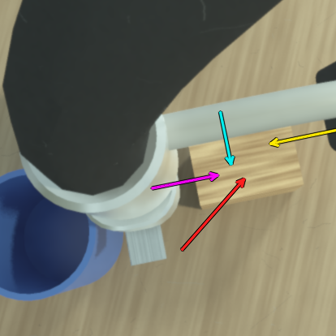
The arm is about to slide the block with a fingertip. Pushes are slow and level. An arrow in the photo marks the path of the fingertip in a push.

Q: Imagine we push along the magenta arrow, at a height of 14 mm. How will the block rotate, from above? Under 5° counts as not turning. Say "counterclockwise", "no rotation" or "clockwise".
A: no rotation
